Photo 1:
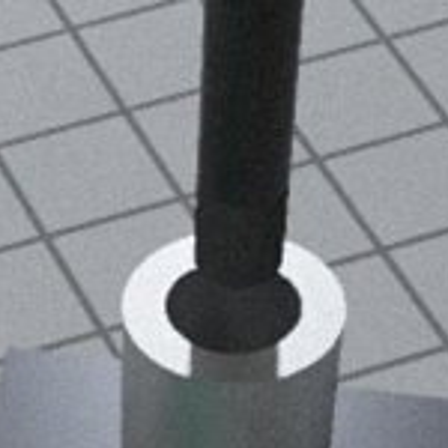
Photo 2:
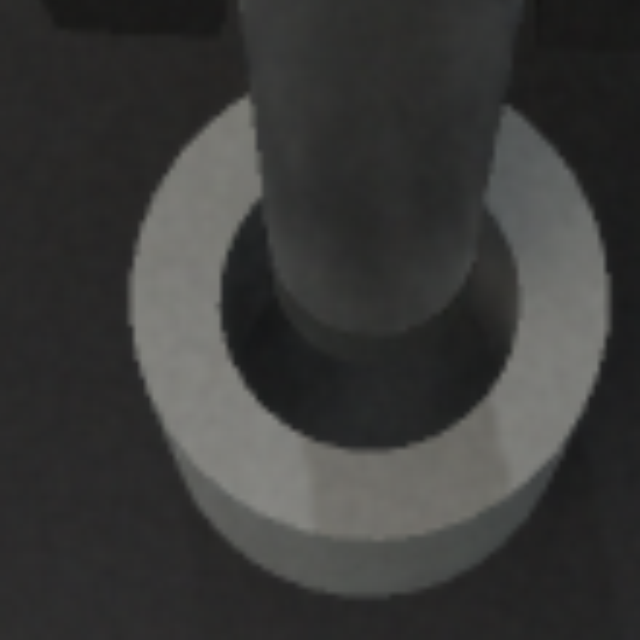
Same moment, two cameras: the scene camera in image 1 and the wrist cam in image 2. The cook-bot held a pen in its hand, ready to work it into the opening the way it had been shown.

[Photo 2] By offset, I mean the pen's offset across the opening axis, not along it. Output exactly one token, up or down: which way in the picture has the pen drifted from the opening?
up
